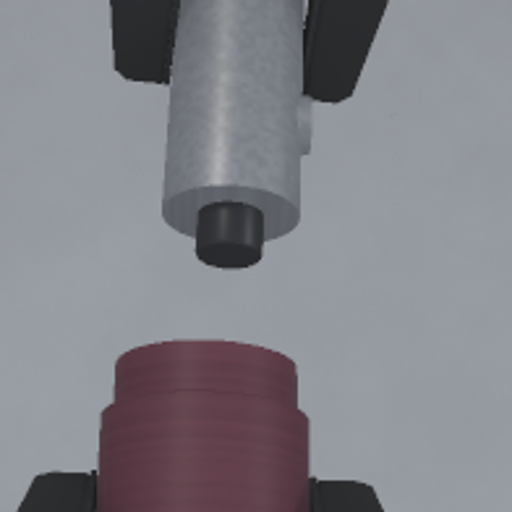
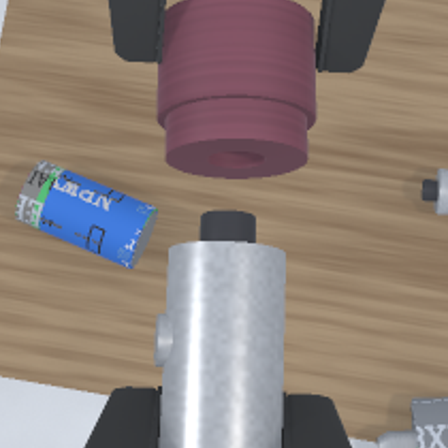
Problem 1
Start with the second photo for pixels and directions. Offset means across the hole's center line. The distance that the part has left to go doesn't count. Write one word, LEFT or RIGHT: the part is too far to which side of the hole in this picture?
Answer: LEFT

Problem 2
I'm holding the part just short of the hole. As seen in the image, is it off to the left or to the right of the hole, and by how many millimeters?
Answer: To the left, 1.2 mm

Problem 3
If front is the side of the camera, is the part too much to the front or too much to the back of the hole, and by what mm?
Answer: Too much to the front, 9.6 mm.

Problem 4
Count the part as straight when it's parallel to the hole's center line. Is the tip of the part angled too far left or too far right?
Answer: Too far right

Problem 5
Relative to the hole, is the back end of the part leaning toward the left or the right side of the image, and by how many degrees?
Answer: Toward the left side, 2 degrees
